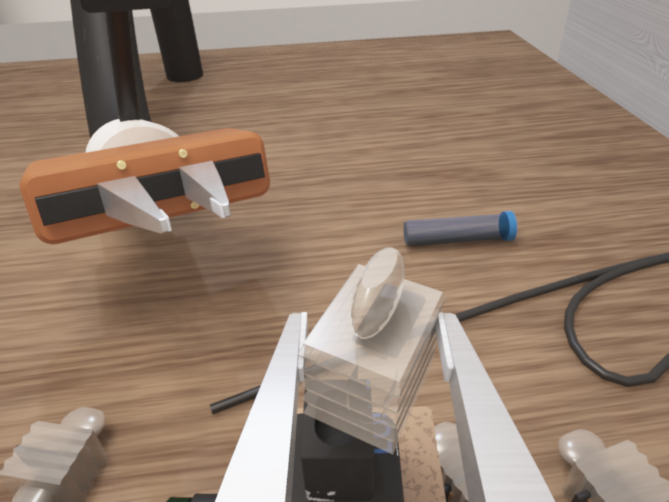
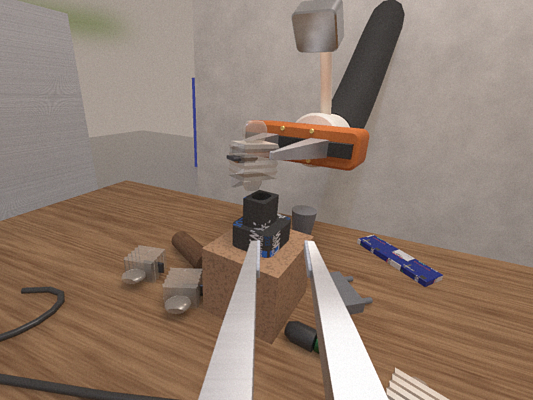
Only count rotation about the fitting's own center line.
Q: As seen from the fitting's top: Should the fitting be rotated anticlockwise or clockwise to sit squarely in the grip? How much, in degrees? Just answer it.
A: 26° anticlockwise
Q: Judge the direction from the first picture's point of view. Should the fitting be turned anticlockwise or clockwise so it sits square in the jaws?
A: Anticlockwise
